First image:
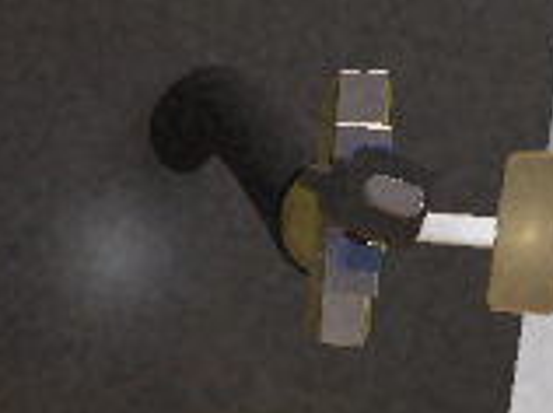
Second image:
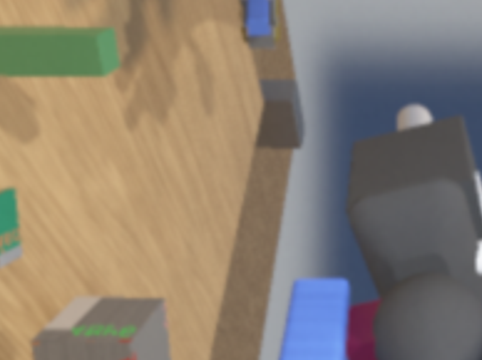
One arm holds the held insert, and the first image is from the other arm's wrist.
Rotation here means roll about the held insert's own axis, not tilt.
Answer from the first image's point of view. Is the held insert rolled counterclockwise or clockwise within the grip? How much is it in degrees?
clockwise, 16°
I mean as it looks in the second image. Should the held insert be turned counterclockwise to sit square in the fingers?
no
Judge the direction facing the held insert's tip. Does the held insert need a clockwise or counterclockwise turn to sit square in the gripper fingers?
counterclockwise
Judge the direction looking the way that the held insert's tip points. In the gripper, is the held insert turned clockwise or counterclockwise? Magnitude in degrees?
counterclockwise, 16°
